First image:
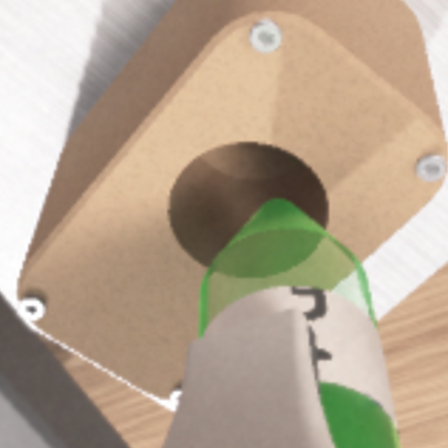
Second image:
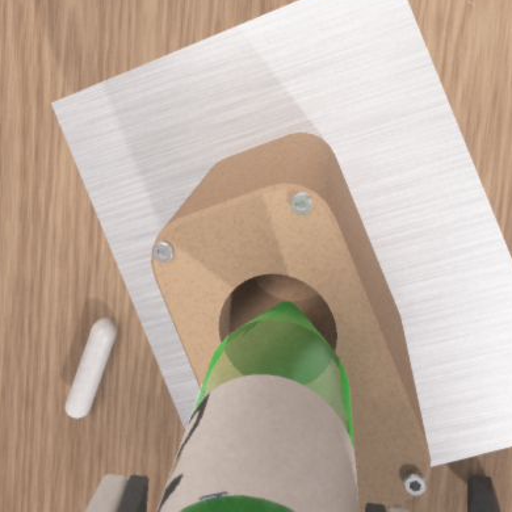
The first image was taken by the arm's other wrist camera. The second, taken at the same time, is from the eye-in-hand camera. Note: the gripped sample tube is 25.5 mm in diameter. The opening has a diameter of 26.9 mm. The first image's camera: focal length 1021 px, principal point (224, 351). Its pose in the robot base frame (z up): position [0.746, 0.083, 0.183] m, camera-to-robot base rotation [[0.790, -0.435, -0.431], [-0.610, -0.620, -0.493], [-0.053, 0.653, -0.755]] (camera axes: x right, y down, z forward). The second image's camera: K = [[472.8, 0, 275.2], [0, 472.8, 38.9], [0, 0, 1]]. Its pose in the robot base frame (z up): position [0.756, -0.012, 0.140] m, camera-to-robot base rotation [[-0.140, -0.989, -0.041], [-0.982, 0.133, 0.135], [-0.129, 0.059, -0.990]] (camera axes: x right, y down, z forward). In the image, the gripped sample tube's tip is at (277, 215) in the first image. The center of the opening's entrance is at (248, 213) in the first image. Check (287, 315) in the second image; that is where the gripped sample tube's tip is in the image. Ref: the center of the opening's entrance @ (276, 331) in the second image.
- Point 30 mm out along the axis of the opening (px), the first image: (241, 328)
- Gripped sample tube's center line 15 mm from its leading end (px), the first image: (281, 268)
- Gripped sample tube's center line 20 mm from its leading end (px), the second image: (278, 380)
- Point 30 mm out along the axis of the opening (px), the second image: (253, 456)
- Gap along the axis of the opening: 0.3 mm
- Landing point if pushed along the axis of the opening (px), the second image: (287, 314)
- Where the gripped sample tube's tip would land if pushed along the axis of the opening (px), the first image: (277, 214)
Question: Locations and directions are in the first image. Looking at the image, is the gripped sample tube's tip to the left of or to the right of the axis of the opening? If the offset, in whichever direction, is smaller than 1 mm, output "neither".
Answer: Right
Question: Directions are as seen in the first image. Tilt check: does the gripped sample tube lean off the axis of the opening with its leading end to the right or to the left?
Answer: Left
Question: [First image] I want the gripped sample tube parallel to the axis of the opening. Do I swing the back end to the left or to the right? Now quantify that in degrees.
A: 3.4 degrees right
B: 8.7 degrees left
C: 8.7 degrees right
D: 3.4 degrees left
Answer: D
